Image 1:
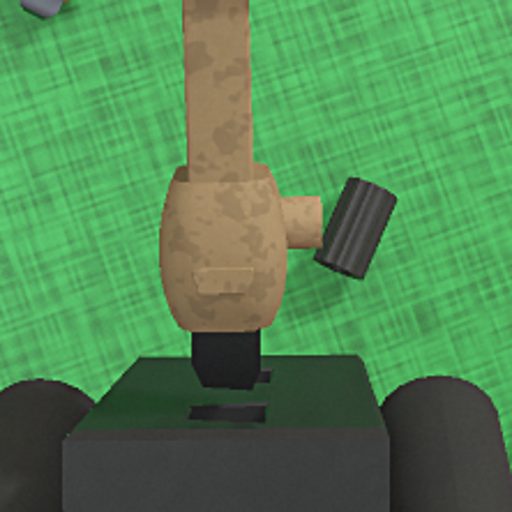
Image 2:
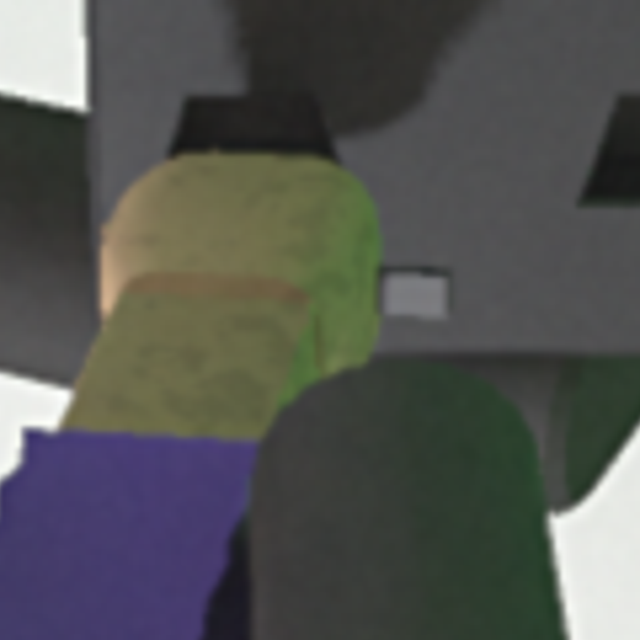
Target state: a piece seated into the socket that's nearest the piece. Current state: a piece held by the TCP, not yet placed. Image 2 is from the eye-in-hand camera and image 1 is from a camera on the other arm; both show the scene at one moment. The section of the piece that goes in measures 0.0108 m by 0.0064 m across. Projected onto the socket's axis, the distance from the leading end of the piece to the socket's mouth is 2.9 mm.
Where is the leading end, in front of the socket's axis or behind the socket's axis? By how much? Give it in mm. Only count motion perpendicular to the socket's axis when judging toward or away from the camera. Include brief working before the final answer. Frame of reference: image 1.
Image 1: leading end at (227, 378), socket at (226, 412)
Image 2: leading end at (285, 174), socket at (252, 151)
Let g be the gap along the axis, d the offset away from image 1's camera, and s the offset to the right in image 1
s ≈ 0.1 mm
In image 1 it looks 3.2 mm out along the axis: 0.99 g + 0.16 d = 3.2
In image 2 it looks 2.0 mm across the axis (right is positive): 0.99 d + 0.1 s = 2.0
Solving: g = 2.9 mm, d = 2.0 mm
=> Behind, 2.0 mm

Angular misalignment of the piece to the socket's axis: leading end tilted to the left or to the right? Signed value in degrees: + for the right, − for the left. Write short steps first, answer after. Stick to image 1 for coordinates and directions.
Leading end at (227, 378)
30 mm back along its center line: (218, 63)
If it were straight, that would be at (224, 62)
The difference has a component of 6.3 px to the left
At about 10.76 px/mm, that's 6.3 / 10.76 = 0.6 mm
Its tail end leans asin(0.6 / 30) = 1° that way, so its leading end points to the right
=> 1

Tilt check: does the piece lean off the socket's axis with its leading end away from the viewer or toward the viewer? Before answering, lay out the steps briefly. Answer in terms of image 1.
If it were straight, the piece would be seen about 82° from end-on
It's seen about 73° from end-on
Its tail end leans 82 - 73 = 9° toward the viewer, so its leading end points away from the viewer
=> Away

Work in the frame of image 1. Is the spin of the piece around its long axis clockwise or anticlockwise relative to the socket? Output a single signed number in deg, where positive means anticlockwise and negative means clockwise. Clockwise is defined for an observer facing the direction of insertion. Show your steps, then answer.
Across its leading end, its midline runs from (203, 379) to (251, 377)
Matched to the socket, that would run from (203, 379) to (251, 378)
So it's rolled about 2° anticlockwise
=> 2
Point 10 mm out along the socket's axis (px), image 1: (226, 305)
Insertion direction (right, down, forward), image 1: [0.01, 1.00, 0.01]
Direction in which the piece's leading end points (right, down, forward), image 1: [0.02, 0.98, 0.18]
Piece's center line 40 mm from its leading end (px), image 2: (135, 554)
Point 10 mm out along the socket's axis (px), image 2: (249, 233)
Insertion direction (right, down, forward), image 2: [0.01, -0.42, 0.91]
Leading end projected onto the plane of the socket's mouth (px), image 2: (285, 151)
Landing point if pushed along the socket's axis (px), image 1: (227, 408)
